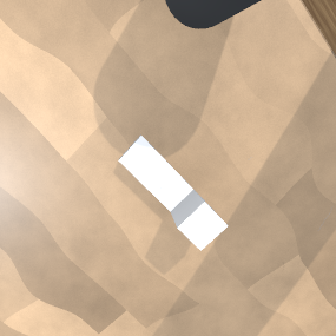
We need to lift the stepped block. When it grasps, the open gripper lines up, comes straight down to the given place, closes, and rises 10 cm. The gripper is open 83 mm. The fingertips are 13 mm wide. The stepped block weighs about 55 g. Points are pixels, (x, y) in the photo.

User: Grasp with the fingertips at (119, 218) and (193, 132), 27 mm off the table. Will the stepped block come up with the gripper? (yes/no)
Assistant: no
